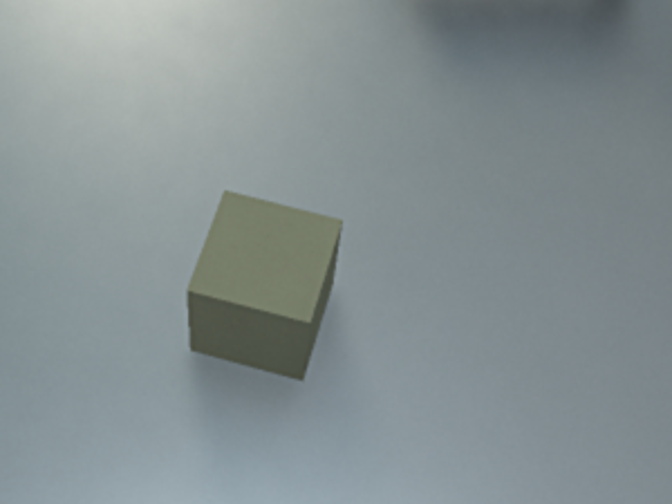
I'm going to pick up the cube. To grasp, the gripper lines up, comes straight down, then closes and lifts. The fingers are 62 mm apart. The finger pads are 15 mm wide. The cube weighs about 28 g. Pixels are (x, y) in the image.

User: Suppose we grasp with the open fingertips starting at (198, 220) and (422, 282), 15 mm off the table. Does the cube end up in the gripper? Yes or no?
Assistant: Yes
